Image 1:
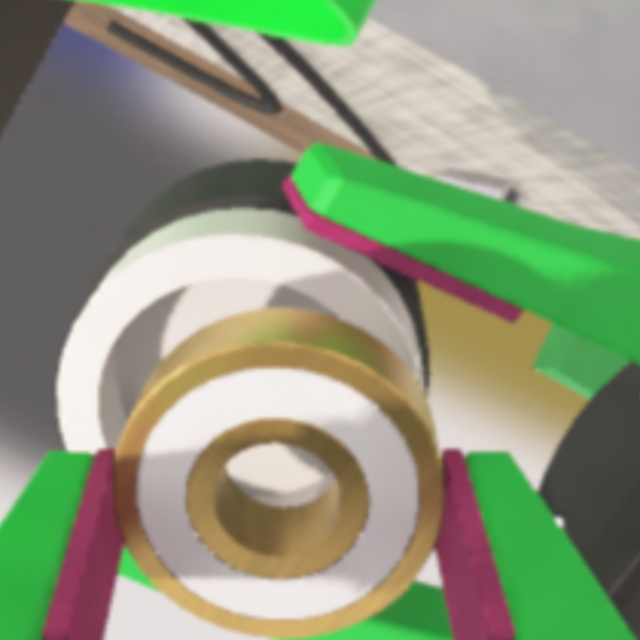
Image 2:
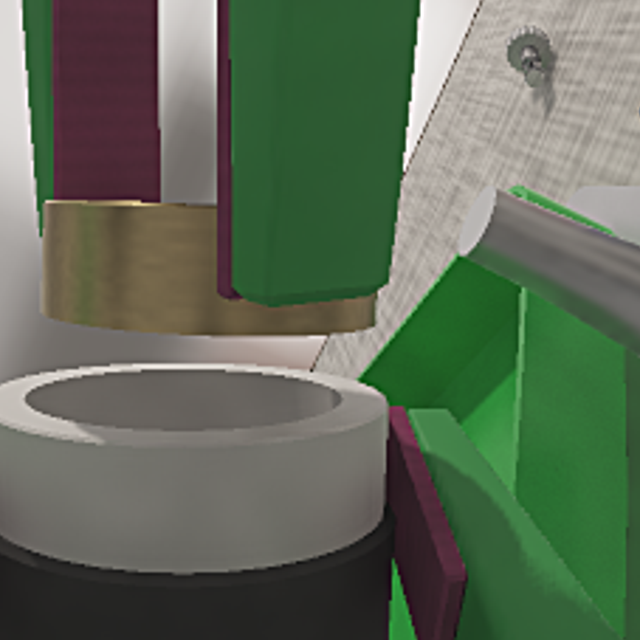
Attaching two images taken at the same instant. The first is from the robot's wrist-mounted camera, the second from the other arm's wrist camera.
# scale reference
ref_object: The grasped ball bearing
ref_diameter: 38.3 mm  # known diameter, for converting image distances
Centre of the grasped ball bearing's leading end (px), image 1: (283, 454)
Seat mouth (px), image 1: (238, 415)
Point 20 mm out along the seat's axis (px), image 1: (222, 488)
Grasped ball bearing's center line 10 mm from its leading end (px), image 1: (278, 491)
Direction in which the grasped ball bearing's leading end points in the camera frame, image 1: [0.06, -0.30, 0.95]
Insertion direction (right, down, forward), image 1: [0.07, -0.33, 0.94]
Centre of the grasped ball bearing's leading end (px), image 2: (208, 315)
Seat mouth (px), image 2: (183, 395)
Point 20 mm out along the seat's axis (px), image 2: (183, 230)
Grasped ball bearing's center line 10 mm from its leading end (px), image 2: (211, 228)
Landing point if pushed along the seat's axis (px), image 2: (208, 404)
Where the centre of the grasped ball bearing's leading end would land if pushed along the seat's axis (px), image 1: (287, 419)

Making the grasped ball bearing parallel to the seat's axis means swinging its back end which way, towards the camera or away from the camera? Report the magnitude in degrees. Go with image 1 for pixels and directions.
Away, 2°

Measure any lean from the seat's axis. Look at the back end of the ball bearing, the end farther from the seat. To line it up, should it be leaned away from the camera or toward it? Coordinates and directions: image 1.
Away

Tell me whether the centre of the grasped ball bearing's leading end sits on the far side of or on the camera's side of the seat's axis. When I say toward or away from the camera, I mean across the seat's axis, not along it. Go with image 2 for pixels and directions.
Camera's side

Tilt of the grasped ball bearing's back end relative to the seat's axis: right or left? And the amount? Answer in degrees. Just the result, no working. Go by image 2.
Right, 2°

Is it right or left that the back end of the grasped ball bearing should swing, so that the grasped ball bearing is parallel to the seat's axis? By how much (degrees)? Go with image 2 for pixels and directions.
Left, 2°
